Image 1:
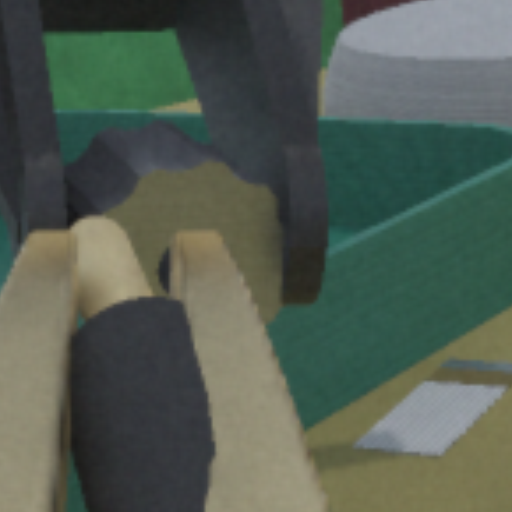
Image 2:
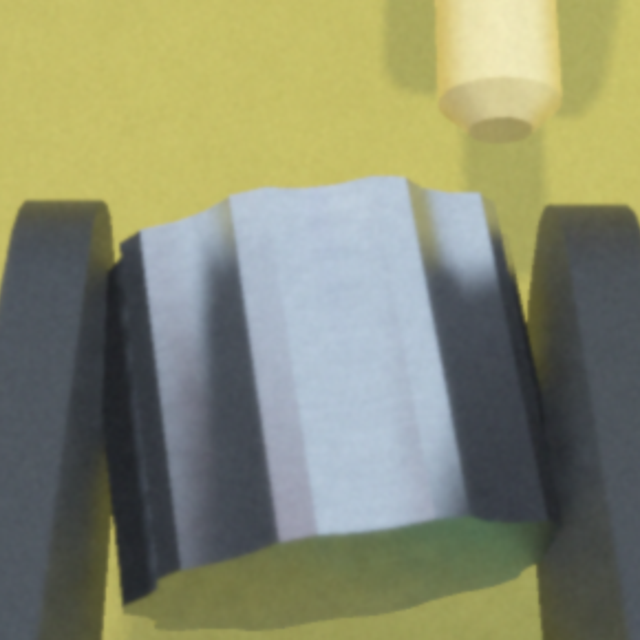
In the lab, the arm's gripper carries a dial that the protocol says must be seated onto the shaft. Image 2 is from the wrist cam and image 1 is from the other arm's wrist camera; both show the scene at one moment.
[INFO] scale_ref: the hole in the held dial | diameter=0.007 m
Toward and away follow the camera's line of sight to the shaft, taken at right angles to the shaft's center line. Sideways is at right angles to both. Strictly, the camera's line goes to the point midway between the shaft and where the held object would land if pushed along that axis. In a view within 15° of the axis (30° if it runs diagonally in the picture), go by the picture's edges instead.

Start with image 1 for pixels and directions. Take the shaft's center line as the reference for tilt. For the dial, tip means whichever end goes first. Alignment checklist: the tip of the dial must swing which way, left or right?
left
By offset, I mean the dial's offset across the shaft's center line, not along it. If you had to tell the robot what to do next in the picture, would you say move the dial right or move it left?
I'd say move it left.
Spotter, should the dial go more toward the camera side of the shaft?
Yes
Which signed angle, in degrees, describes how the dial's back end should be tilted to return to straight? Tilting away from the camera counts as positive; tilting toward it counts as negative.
+4°
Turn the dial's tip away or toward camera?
toward
